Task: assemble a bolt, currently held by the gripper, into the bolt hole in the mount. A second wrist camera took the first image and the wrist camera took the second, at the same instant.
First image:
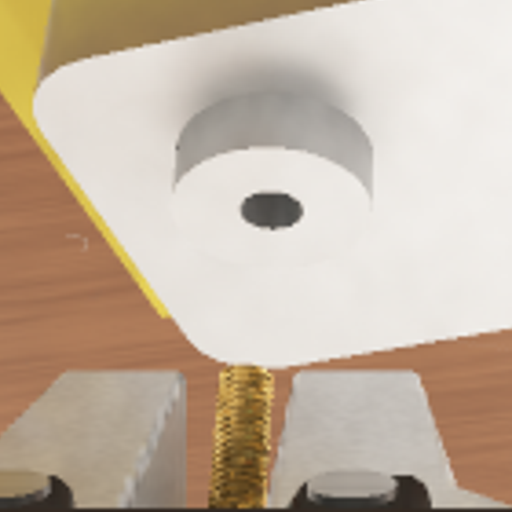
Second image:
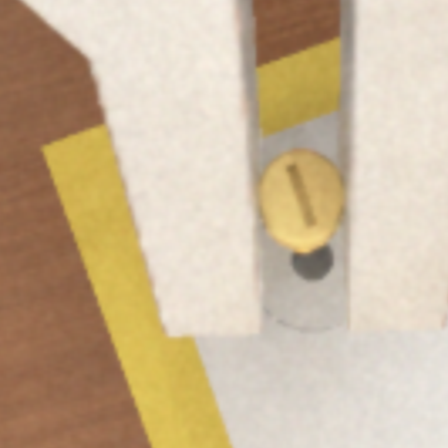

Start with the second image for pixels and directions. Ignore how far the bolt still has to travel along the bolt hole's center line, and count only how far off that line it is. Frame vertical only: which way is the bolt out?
Toward the top
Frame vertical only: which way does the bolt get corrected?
Toward the bottom
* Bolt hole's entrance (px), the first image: (271, 210)
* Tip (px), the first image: (246, 377)
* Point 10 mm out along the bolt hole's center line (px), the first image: (264, 321)
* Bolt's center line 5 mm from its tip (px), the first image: (241, 440)
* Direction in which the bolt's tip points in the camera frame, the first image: [0.00, -0.69, 0.72]
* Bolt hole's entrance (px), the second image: (312, 259)
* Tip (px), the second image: (302, 233)
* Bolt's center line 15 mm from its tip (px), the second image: (301, 207)
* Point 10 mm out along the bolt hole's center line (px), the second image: (312, 246)
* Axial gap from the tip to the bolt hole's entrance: 15.1 mm
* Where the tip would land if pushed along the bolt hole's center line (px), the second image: (303, 253)
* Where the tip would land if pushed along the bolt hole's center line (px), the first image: (257, 205)
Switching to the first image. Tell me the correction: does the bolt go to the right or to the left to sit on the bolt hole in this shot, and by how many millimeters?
To the right, 1.1 millimeters
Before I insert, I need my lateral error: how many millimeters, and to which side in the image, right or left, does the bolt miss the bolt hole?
1.1 mm, left
